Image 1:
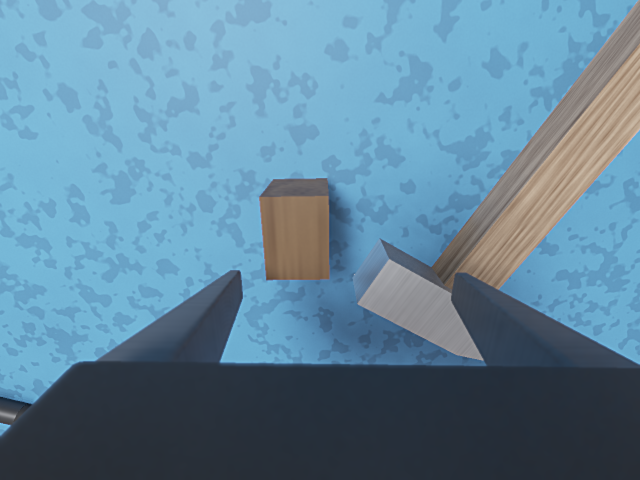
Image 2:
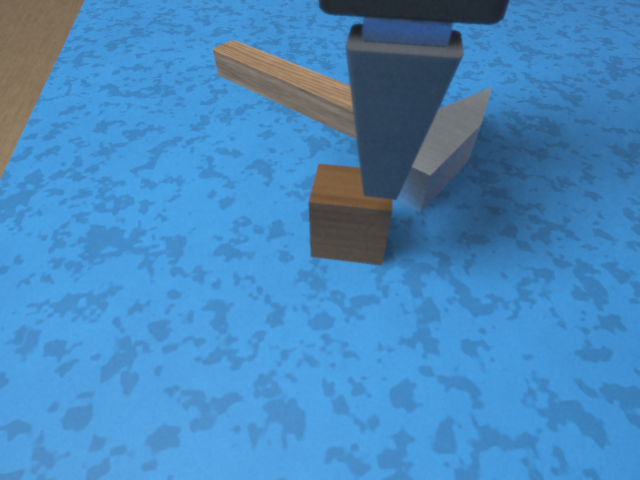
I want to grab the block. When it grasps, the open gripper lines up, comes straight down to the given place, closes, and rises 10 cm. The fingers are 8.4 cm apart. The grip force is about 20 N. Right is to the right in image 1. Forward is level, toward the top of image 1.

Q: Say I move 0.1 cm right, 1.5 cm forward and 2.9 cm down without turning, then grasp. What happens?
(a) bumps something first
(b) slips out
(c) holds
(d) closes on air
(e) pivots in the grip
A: c

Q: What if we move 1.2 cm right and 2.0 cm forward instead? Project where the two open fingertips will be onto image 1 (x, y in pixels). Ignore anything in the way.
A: (270, 237) and (493, 240)

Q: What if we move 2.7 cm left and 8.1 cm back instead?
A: (201, 429) and (373, 432)

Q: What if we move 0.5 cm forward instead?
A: (241, 273) and (454, 275)
